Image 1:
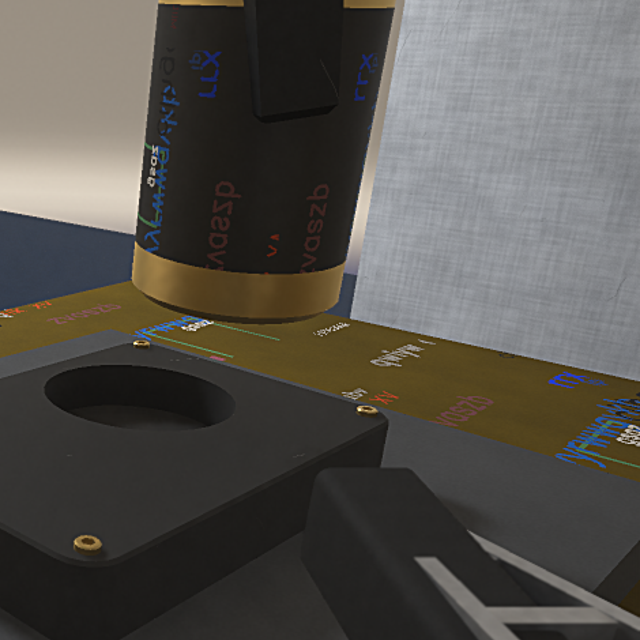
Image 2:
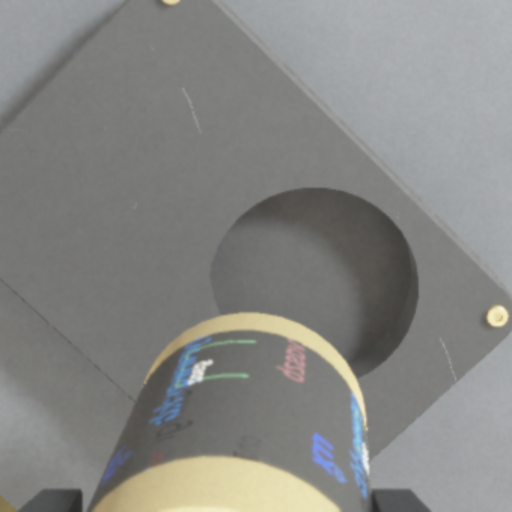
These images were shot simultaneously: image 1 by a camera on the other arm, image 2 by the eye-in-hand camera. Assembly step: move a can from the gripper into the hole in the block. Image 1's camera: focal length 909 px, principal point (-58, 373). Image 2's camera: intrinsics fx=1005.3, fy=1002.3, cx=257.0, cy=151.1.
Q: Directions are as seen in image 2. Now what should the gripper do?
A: Swing the can's back end 4 degrees right, pivoting on its leading end. Move the can 14 mm right and 14 mm toward the camera. Then slide it straight in.

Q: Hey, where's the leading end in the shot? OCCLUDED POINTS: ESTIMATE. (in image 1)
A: (231, 293)

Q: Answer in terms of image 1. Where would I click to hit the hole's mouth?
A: (138, 394)

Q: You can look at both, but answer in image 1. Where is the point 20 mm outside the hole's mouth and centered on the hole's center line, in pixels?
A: (146, 313)

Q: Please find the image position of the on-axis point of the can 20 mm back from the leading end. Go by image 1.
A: (244, 200)

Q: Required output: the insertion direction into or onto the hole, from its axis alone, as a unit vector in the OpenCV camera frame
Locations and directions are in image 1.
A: [-0.02, 0.94, 0.33]

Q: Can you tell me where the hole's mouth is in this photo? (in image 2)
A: (313, 289)

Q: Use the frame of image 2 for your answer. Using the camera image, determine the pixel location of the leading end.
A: (252, 416)

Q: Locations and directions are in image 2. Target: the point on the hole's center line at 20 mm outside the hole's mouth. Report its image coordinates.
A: (319, 322)

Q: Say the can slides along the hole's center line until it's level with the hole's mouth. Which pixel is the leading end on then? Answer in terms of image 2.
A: (252, 358)

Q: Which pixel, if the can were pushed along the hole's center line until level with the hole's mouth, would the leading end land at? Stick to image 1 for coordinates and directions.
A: (215, 418)
